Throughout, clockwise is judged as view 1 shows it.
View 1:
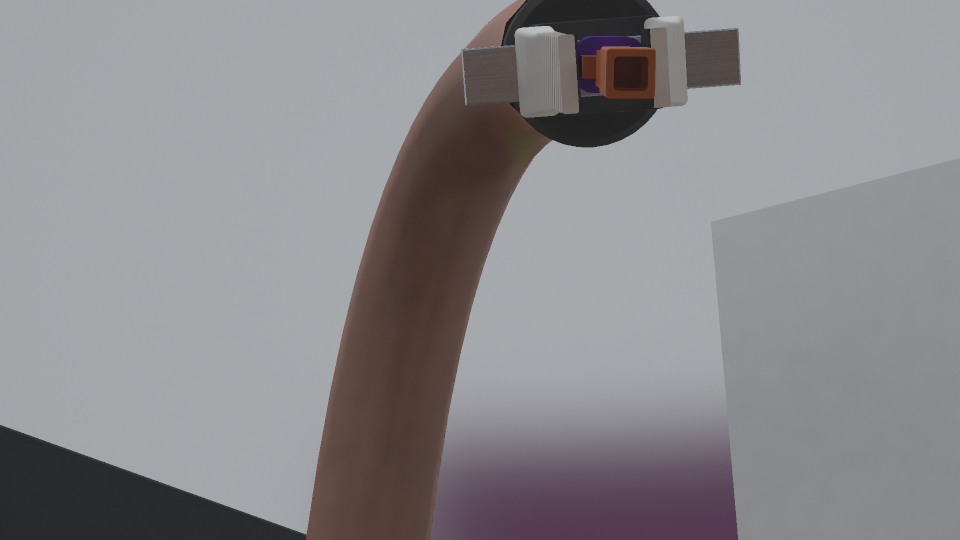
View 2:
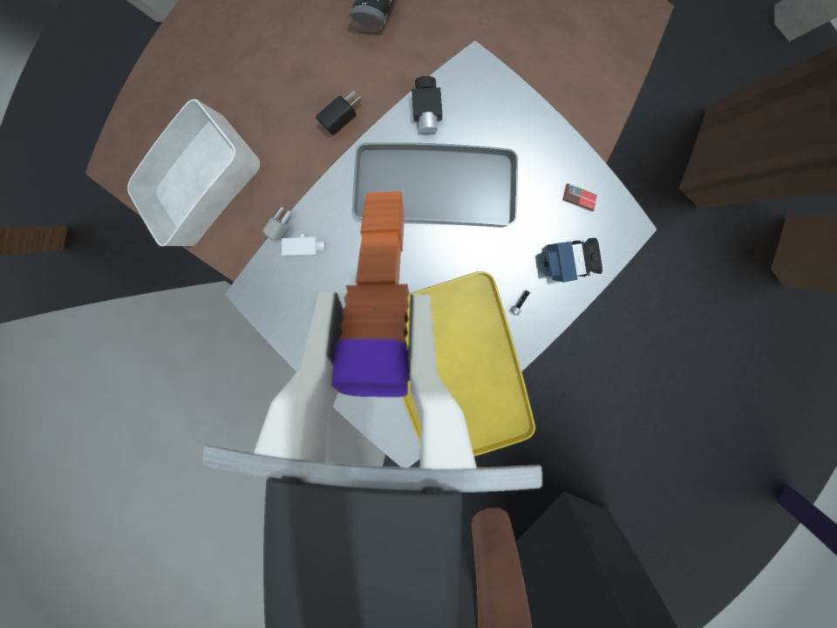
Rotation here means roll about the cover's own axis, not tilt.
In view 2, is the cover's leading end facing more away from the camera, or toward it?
away

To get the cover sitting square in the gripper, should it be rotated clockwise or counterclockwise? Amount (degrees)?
counterclockwise, 4.7 degrees
